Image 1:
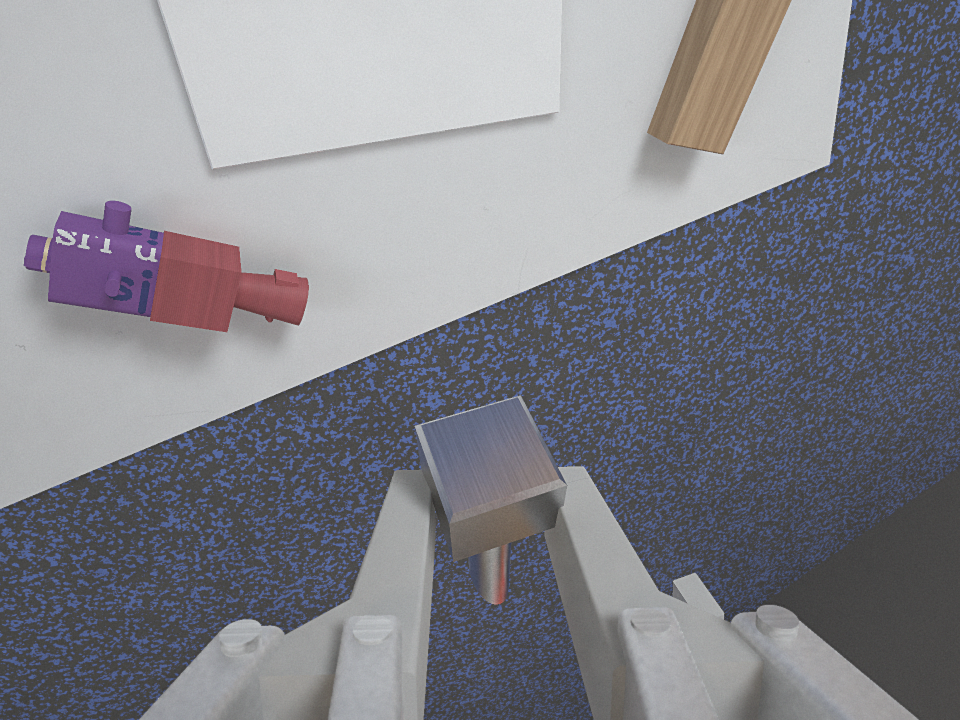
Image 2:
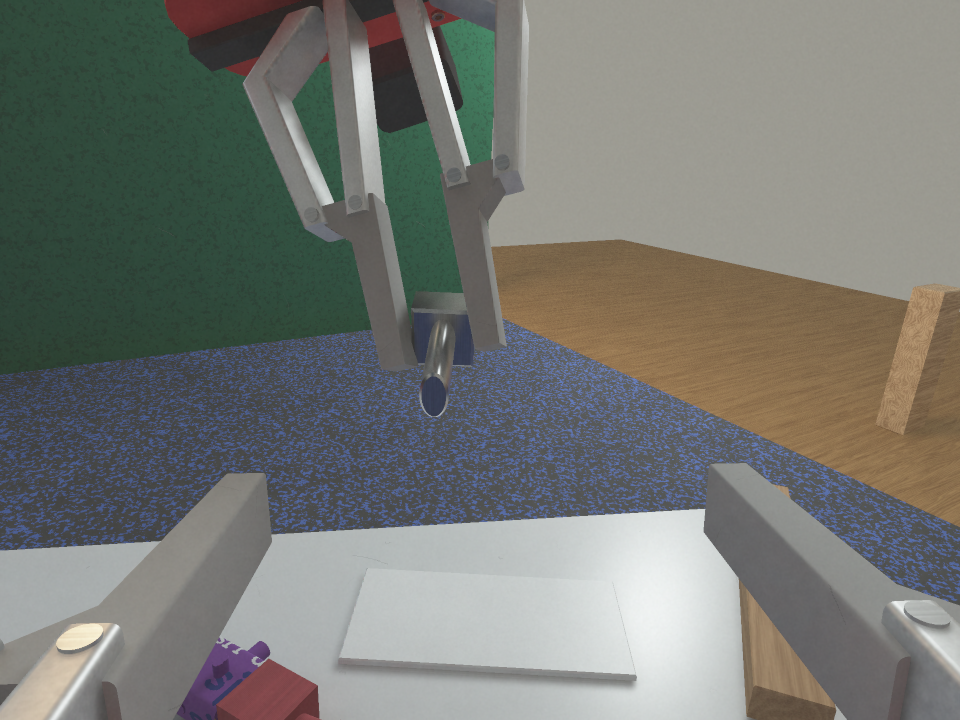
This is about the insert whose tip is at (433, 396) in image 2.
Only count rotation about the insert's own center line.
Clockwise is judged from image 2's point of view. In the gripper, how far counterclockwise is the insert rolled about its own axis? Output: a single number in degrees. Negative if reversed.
-18
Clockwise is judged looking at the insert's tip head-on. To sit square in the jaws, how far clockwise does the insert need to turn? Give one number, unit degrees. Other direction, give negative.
-18
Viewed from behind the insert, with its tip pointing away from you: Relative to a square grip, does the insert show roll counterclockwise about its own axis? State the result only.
Yes
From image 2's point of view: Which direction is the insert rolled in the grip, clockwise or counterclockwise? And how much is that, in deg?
18 degrees clockwise
